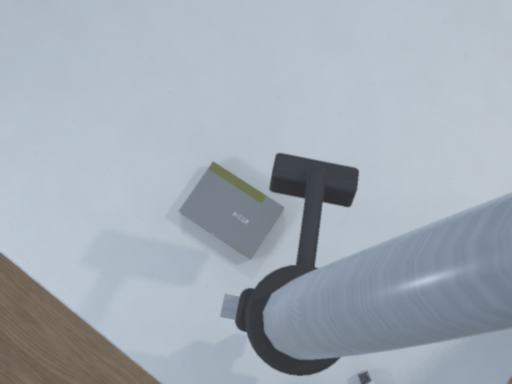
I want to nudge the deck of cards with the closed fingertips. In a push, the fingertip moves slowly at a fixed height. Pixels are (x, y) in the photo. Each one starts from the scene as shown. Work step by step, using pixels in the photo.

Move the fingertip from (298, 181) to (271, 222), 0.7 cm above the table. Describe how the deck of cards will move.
Center of mass: (231, 210)
Looking along the push, its line passes 4.1 cm left of the center of mass.
Pushing on the left turns it clockwise.
Answer: It slides, and turns clockwise by about 25° (seen from above).

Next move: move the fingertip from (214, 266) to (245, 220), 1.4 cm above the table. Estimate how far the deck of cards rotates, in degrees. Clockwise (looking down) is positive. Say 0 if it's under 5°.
Center of mass: (231, 210)
Looking along the push, its line passes 1.8 cm right of the center of mass.
Pushing on the right turns it counterclockwise.
Answer: -32
